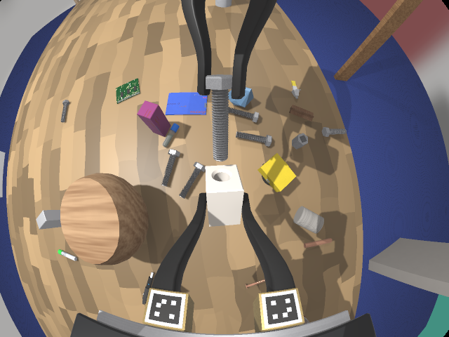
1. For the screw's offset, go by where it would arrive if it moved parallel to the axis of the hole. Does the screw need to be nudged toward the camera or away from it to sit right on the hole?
Toward it
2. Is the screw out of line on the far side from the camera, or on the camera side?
On the far side from the camera, 8.9 mm.
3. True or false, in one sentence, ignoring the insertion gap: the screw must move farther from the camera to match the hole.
False, it must not move farther from the camera.
